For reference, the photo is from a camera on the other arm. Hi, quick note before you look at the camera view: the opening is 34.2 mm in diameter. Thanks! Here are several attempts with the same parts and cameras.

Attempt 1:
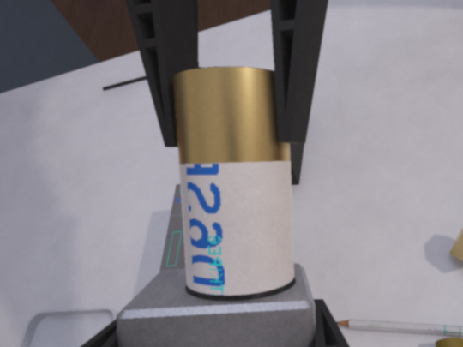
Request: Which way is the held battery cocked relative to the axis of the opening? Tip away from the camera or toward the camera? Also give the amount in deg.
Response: 0 degrees
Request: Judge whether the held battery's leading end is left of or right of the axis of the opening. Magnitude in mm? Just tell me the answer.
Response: 0.0 mm
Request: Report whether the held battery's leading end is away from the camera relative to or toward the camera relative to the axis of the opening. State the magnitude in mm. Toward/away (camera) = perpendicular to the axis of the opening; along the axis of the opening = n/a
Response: 0.0 mm
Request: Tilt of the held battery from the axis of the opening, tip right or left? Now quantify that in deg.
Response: 0 degrees
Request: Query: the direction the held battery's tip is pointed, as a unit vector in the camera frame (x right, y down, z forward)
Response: [0.03, 0.99, 0.12]

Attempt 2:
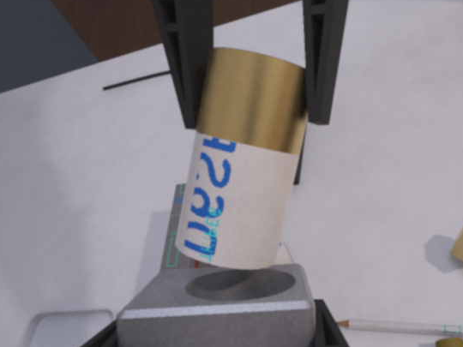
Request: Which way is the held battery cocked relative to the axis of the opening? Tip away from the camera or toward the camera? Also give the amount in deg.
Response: away, 5 degrees
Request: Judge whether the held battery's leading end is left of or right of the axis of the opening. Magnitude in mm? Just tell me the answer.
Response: left, 4.2 mm
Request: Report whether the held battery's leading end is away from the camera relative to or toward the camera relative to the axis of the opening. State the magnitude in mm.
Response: away, 8.9 mm
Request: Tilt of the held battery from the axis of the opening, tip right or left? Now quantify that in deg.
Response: left, 14 degrees
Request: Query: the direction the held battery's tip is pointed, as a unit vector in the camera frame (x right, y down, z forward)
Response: [-0.22, 0.96, 0.16]

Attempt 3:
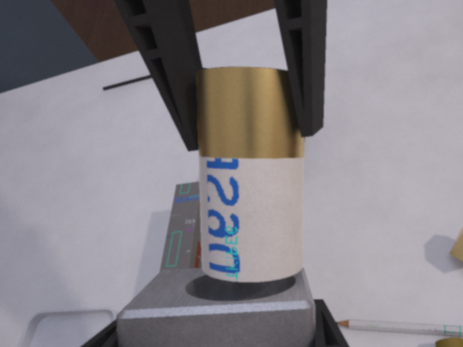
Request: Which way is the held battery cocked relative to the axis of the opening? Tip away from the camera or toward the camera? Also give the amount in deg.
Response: away, 3 degrees
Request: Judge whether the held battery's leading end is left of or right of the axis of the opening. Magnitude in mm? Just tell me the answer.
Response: right, 3.9 mm
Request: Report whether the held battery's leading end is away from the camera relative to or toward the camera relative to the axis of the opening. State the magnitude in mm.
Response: away, 7.6 mm
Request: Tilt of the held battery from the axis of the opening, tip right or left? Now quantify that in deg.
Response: left, 2 degrees
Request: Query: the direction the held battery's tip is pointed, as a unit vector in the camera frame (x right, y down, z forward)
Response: [-0.01, 0.99, 0.17]

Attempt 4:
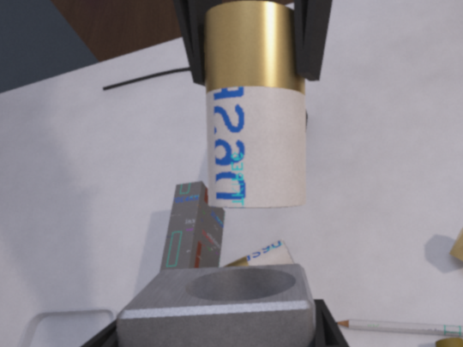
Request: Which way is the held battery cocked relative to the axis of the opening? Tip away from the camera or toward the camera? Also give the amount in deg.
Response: toward, 2 degrees
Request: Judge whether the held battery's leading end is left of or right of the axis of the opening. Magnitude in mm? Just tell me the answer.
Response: right, 6.4 mm
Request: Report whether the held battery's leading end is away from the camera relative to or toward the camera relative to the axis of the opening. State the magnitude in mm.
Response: away, 13.9 mm
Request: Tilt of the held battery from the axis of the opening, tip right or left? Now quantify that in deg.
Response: left, 2 degrees
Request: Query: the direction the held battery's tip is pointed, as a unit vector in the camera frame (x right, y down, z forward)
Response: [0.01, 1.00, 0.08]

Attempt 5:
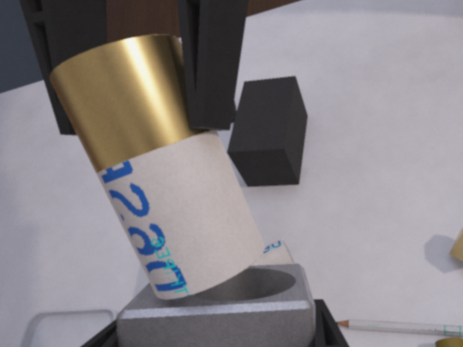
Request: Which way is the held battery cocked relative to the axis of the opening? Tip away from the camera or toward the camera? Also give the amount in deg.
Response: away, 3 degrees
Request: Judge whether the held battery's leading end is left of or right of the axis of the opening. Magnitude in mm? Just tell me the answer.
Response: left, 8.5 mm
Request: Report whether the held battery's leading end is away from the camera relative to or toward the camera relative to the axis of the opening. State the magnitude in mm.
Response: toward, 7.6 mm
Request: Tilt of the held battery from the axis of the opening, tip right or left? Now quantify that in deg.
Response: right, 20 degrees
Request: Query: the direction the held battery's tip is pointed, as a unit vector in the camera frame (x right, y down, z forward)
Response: [0.35, 0.91, 0.22]

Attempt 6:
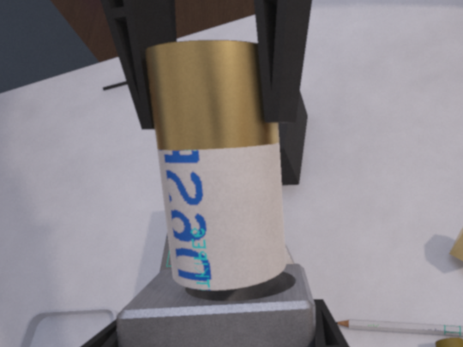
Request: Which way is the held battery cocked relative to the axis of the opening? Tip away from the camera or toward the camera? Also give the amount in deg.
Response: away, 5 degrees
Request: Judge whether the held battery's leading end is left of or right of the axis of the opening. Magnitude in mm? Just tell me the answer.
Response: left, 3.1 mm
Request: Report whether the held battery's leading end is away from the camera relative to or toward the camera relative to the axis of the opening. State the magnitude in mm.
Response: toward, 5.6 mm
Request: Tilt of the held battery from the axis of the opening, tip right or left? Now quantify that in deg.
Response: right, 2 degrees
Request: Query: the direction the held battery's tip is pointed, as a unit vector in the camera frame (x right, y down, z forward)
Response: [0.04, 0.97, 0.22]

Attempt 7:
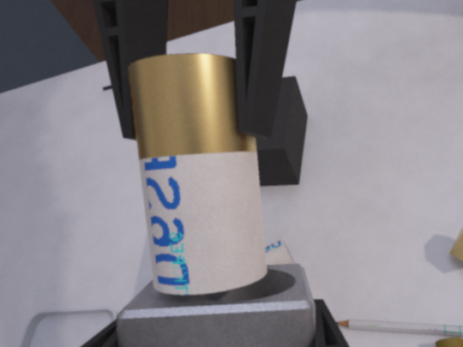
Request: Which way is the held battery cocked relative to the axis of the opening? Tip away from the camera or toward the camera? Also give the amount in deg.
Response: toward, 1 degree
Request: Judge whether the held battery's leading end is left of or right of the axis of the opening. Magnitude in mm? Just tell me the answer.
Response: left, 8.8 mm
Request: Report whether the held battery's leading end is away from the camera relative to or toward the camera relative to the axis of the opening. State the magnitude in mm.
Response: toward, 3.6 mm
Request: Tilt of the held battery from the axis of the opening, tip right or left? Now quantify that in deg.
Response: right, 2 degrees
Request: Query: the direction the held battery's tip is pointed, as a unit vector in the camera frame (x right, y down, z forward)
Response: [0.07, 0.99, 0.11]

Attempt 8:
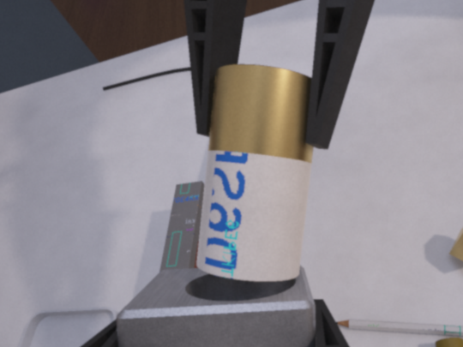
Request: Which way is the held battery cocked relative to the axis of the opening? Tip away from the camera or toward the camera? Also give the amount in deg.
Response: toward, 2 degrees
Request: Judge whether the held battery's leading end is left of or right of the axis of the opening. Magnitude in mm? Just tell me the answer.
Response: right, 2.4 mm
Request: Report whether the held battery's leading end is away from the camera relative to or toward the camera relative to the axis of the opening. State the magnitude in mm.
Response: away, 4.9 mm
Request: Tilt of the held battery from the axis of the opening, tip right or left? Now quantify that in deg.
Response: left, 9 degrees
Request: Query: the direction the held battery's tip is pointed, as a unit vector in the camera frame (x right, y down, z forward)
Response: [-0.11, 0.99, 0.06]
